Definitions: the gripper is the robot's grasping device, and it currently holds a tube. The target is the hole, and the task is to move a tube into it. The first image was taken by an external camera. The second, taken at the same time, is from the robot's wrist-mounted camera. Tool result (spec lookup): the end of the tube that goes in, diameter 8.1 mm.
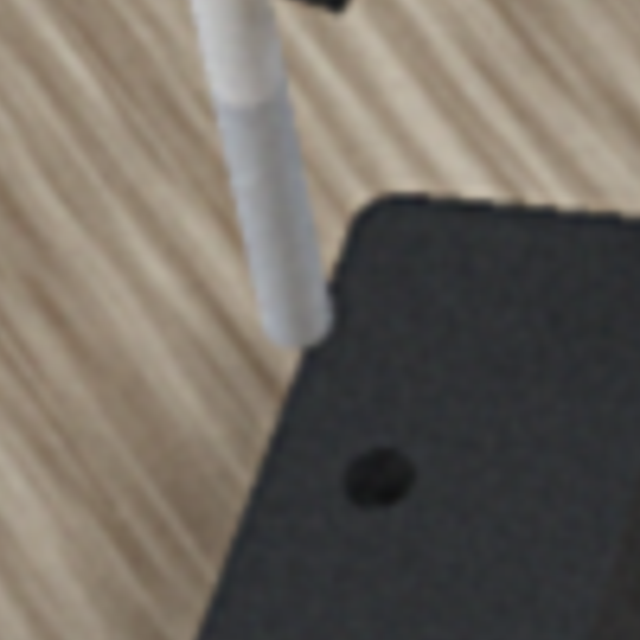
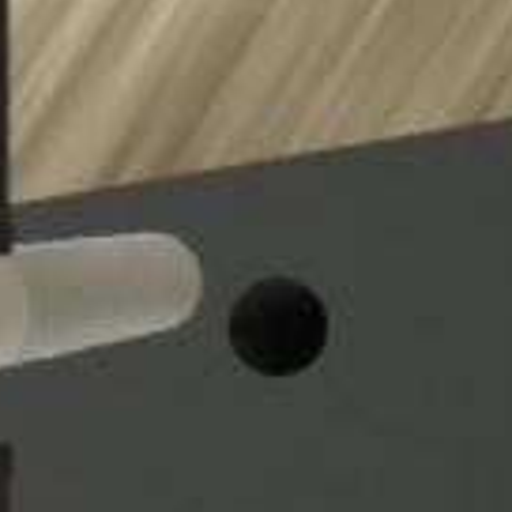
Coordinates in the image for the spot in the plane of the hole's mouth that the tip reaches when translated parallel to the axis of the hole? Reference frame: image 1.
(366, 498)
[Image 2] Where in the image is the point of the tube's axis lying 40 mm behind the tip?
(8, 305)
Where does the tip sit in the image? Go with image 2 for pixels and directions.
(156, 281)
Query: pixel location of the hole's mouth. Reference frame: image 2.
(277, 326)
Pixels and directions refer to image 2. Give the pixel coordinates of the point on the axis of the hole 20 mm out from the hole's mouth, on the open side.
(234, 304)
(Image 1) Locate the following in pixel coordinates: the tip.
(297, 322)
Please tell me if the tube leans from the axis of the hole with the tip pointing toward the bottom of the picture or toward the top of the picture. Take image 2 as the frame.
up
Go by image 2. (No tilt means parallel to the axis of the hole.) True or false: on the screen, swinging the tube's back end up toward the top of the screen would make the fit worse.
False
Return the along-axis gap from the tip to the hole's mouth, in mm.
36.4 mm
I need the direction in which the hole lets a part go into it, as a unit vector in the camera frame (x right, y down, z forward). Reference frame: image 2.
[0.36, 0.15, 0.92]
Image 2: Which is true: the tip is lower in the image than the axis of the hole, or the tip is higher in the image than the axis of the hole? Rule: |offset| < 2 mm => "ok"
ok
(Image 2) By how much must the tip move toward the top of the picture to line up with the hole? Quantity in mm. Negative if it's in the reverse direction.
-0.3
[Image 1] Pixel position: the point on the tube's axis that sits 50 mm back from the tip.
(244, 63)
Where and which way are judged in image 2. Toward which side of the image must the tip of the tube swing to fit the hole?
Left
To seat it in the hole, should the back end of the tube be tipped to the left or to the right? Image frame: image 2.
right
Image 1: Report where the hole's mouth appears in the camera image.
(378, 478)
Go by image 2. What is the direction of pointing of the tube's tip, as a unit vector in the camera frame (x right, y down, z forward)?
[0.39, 0.00, 0.92]
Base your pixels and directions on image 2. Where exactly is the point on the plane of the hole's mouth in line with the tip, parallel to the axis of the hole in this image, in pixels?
(245, 324)
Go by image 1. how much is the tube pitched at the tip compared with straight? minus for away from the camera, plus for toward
-7°
